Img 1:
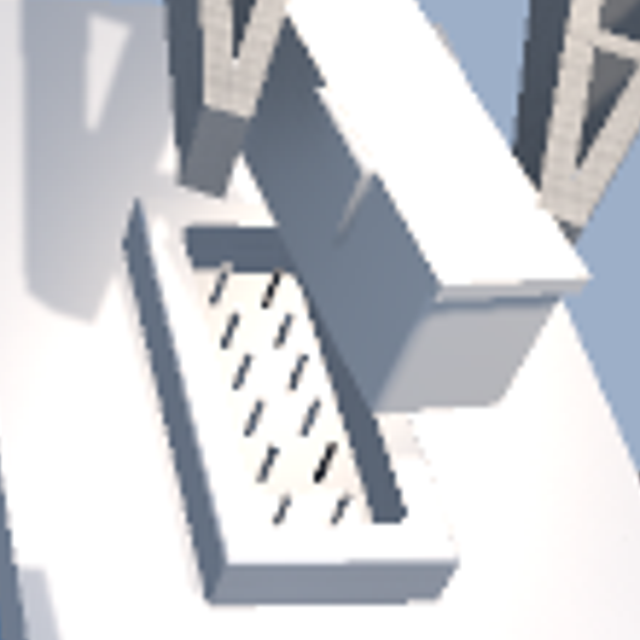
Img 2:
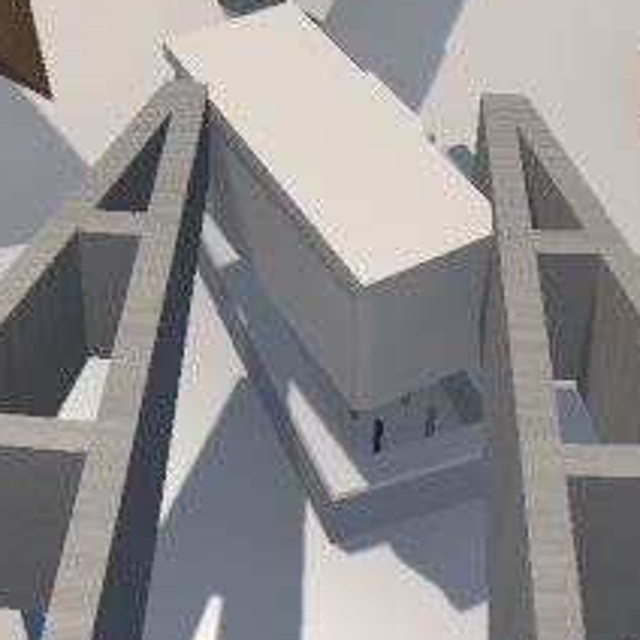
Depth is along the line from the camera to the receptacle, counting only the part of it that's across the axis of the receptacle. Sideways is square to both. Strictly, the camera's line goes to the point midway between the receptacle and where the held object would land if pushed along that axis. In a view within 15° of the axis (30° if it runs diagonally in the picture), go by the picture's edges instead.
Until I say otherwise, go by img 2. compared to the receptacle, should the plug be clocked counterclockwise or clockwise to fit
clockwise
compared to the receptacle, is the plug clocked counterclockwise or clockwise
counterclockwise
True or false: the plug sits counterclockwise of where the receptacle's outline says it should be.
True.
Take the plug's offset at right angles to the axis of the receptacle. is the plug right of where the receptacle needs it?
no
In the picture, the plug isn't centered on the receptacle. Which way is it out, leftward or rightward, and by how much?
Leftward, 3 mm
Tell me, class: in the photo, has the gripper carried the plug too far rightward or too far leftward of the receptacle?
It has carried it too far leftward.
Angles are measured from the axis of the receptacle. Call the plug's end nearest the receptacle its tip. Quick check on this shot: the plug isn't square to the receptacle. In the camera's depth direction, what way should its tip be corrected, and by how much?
Toward the camera, 2°
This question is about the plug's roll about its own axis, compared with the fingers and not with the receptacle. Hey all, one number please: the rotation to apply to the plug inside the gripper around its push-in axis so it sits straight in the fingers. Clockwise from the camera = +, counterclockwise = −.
31°
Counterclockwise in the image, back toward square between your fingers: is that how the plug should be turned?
No
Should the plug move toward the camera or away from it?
away
